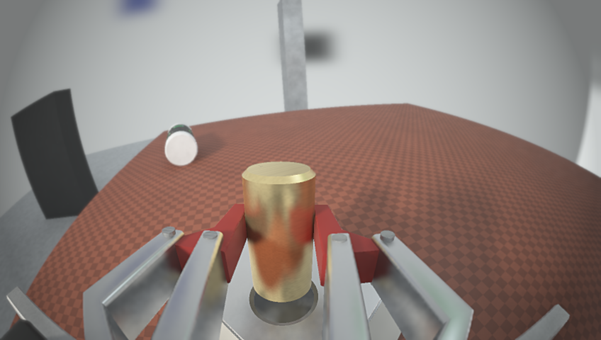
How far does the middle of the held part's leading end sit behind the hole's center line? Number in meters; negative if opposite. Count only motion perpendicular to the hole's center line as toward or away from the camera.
0.0046

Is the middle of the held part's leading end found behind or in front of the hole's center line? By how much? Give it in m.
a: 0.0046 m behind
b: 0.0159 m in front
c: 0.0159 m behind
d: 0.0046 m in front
a

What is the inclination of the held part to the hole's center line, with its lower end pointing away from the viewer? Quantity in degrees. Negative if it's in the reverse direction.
-10

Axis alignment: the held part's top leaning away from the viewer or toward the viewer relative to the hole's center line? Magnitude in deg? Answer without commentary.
10° away

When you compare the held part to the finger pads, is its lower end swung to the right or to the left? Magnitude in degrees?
0°

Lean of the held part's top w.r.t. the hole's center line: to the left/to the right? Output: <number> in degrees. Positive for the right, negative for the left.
6

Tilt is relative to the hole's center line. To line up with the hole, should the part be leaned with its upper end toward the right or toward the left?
Its upper end should be leaned toward the left.
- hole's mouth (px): (283, 295)
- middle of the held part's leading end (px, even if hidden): (282, 284)
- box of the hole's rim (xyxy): [253, 273, 314, 321]
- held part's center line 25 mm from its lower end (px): (280, 242)
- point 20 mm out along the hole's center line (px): (278, 271)
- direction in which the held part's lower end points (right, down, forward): [0.00, 0.98, 0.21]
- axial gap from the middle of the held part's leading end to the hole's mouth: 0.0038 m
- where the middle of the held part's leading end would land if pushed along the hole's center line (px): (283, 288)
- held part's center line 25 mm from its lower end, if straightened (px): (275, 249)
